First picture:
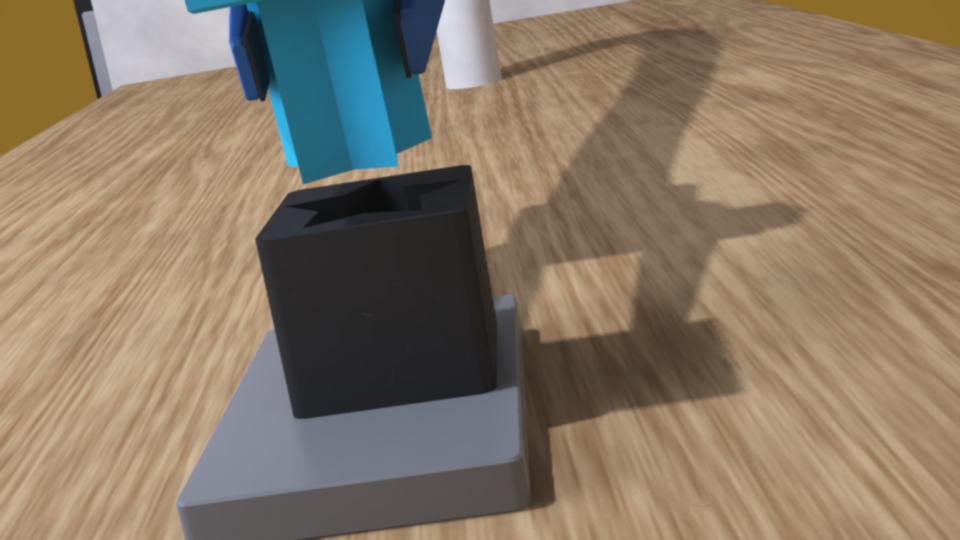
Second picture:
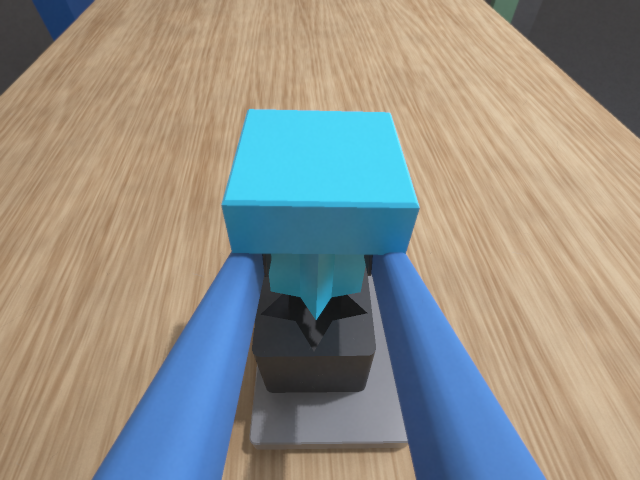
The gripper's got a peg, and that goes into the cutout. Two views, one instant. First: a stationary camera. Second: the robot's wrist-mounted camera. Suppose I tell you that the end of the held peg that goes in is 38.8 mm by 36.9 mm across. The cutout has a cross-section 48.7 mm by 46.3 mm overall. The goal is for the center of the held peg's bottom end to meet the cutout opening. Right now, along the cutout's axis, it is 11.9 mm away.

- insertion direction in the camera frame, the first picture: [0.16, 0.95, 0.28]
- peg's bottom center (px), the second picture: (315, 280)
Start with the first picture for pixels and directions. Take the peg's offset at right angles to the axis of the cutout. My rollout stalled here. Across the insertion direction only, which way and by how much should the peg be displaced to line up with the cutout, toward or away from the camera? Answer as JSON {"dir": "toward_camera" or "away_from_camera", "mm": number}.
{"dir": "away_from_camera", "mm": 2}
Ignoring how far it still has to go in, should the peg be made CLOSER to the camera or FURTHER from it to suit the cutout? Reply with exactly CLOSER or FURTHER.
FURTHER
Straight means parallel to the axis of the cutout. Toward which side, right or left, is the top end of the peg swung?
left
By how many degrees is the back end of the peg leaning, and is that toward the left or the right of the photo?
2.6°, toward the left.
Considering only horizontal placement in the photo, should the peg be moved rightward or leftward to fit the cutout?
It should be moved rightward.
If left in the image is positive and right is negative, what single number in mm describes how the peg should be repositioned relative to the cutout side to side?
-1 mm
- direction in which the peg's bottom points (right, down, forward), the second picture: [-0.03, 0.69, 0.72]
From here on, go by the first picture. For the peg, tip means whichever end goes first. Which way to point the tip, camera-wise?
Toward the camera.
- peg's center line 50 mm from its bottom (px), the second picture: (318, 191)
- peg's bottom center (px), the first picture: (357, 158)
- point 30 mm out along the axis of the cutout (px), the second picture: (312, 259)
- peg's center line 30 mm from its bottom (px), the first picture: (330, 43)
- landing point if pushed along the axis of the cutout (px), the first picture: (365, 202)
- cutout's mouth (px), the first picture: (370, 199)
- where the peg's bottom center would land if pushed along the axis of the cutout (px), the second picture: (316, 294)
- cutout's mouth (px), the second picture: (314, 298)
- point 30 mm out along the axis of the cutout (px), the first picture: (349, 86)
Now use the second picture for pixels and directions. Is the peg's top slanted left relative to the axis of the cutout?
no
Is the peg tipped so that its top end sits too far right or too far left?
right
